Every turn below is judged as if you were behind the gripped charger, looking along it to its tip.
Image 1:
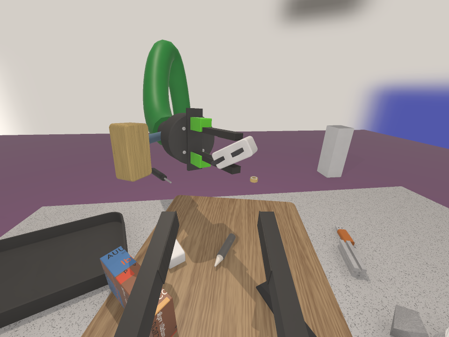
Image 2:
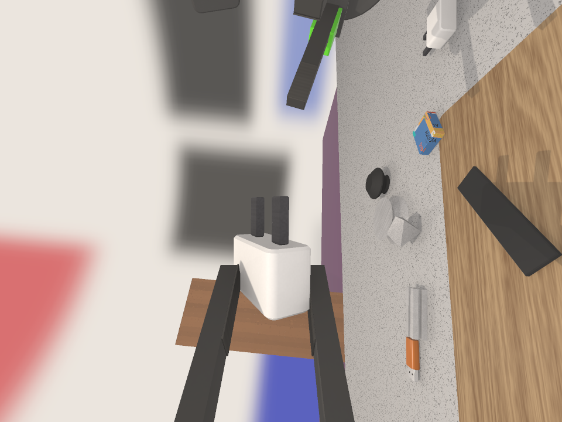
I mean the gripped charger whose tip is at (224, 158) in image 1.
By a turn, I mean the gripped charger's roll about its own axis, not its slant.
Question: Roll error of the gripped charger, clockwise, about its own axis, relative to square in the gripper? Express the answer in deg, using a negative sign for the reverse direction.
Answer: 30
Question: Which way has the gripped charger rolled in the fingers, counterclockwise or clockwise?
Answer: Clockwise
